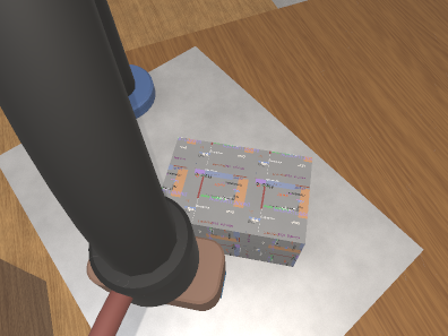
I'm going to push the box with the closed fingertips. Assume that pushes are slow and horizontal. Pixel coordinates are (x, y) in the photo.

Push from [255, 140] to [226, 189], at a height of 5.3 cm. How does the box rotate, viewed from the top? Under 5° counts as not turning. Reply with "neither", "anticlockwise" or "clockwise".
anticlockwise
